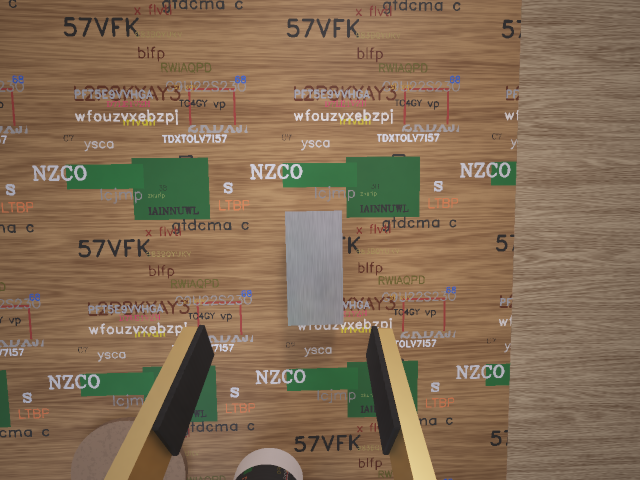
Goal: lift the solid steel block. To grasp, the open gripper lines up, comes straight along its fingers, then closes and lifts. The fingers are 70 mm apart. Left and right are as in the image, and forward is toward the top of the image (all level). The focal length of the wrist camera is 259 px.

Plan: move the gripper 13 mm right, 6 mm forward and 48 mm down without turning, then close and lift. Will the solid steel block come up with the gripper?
No.

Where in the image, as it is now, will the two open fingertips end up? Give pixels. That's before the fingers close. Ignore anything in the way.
(262, 296) and (373, 297)
